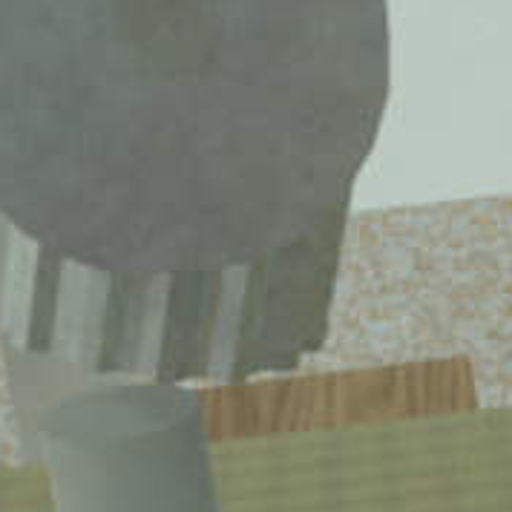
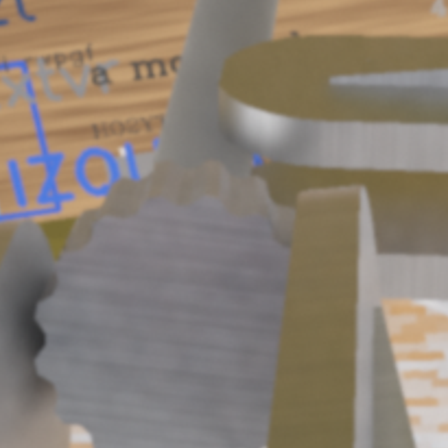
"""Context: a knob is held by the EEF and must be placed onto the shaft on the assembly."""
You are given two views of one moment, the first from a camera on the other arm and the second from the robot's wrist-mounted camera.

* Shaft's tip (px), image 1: [120, 412]
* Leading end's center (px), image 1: [142, 304]
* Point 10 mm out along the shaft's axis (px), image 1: [82, 196]
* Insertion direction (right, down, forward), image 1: [0.08, 0.92, 0.37]
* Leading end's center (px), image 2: [188, 283]
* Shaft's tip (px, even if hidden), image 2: [179, 271]
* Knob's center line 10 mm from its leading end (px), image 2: [184, 316]
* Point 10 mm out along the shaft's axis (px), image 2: [163, 348]
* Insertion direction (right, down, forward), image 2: [-0.11, -0.35, 0.93]
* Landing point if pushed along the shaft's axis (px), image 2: [196, 245]
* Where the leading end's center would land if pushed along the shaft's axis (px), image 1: [161, 416]
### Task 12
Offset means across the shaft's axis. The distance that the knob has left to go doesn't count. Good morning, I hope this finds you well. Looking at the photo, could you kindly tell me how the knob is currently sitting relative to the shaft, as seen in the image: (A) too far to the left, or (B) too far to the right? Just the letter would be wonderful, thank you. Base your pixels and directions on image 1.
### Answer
B
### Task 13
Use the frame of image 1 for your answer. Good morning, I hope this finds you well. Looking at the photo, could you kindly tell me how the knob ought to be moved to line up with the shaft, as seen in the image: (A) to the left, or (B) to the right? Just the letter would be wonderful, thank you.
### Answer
A
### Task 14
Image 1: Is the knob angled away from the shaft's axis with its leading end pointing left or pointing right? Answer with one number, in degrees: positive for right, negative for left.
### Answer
-16
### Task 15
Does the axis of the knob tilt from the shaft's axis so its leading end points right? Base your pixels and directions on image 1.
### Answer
No
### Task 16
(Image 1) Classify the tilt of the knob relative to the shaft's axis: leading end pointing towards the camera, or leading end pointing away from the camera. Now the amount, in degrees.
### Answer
Away, 7 degrees
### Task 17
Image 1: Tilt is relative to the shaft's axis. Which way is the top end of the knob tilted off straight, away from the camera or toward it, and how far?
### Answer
Toward the camera, 7 degrees
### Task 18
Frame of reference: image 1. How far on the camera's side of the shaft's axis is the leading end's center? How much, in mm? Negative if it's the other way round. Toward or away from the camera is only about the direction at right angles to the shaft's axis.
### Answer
1.4
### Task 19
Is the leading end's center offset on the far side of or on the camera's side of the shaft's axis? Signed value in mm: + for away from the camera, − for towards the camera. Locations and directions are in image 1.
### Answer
-1.4
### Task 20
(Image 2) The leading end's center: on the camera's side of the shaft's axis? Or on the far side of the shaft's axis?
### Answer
Camera's side
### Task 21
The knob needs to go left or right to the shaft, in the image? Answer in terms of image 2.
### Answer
Left
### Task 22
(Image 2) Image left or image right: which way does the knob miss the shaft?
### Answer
Image right
